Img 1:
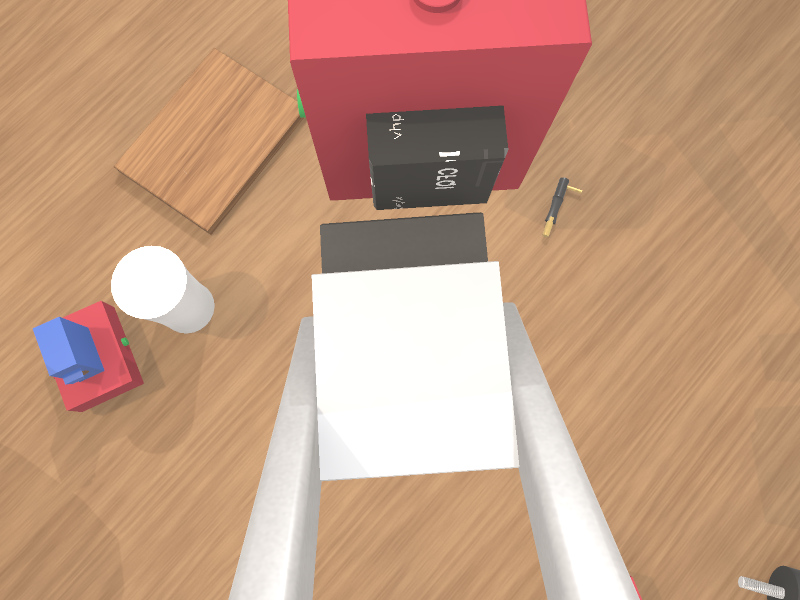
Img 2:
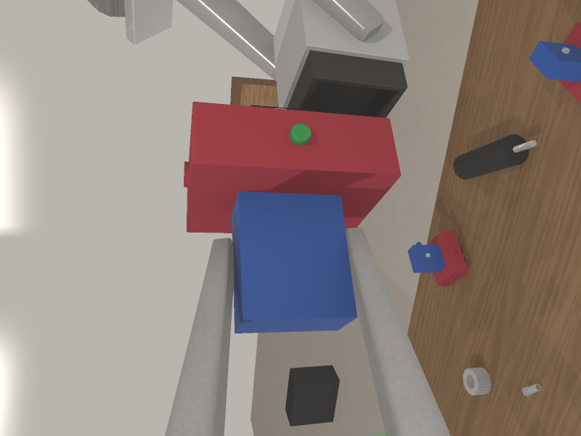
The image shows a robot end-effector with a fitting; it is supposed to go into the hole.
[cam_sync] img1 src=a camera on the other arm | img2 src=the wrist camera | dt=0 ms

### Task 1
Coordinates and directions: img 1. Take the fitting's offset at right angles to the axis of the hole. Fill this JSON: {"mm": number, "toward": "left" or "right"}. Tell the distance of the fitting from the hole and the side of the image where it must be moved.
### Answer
{"mm": 6, "toward": "left"}

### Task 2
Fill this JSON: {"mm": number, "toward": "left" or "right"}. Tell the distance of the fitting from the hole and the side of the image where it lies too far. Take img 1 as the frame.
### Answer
{"mm": 6, "toward": "right"}

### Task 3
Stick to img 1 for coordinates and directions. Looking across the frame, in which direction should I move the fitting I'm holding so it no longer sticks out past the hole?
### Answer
To the left.

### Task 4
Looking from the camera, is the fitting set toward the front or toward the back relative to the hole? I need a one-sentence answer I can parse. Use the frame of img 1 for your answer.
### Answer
It is set toward the front.

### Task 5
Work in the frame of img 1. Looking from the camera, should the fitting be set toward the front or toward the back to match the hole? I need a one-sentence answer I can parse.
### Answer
It should be set toward the back.

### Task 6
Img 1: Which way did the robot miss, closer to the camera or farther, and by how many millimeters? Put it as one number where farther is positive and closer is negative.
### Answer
-18 mm
